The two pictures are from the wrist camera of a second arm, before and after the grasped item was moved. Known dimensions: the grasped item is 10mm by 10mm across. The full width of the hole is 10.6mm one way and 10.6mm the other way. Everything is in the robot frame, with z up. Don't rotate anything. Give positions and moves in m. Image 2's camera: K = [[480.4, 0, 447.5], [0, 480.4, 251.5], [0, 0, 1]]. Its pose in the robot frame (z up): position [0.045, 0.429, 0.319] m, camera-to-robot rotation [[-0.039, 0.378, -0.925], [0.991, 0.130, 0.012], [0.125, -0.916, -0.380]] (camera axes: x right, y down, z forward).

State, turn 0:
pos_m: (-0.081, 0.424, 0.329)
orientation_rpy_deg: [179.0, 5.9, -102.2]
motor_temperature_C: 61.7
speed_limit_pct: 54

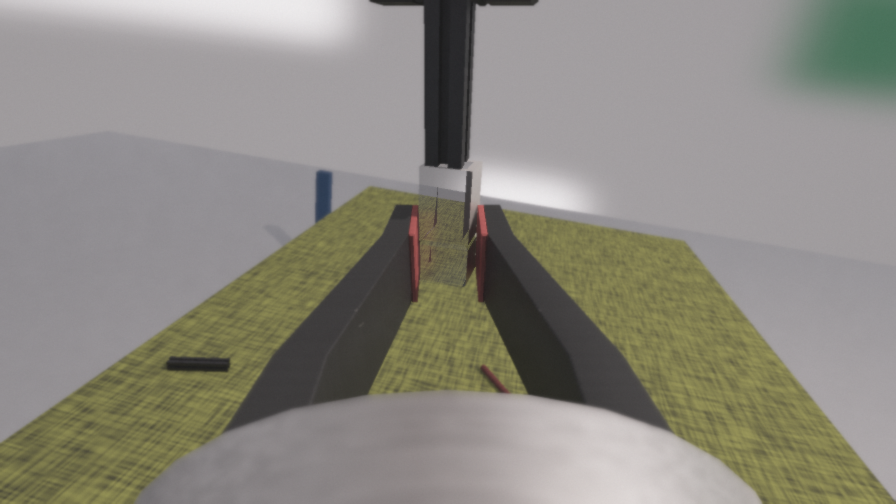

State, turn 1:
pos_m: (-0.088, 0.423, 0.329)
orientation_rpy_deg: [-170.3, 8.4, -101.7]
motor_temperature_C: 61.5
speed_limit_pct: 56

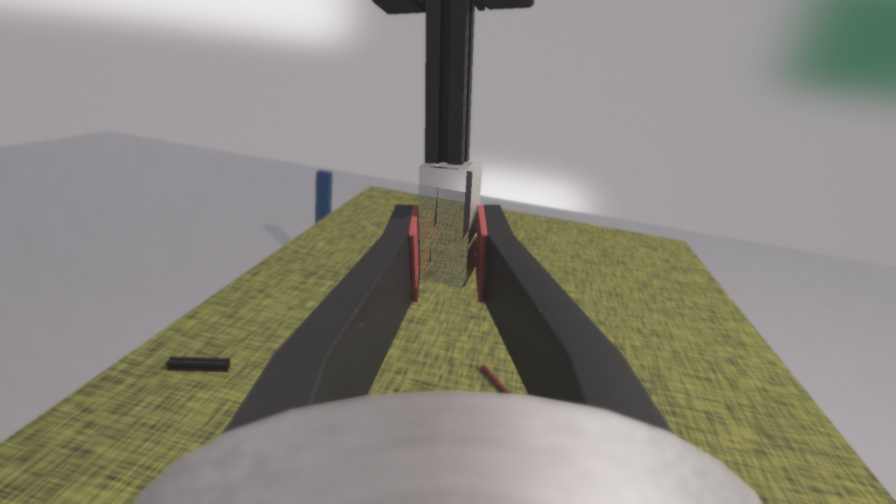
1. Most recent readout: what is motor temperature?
61.5 C
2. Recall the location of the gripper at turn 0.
(-0.081, 0.424, 0.329)
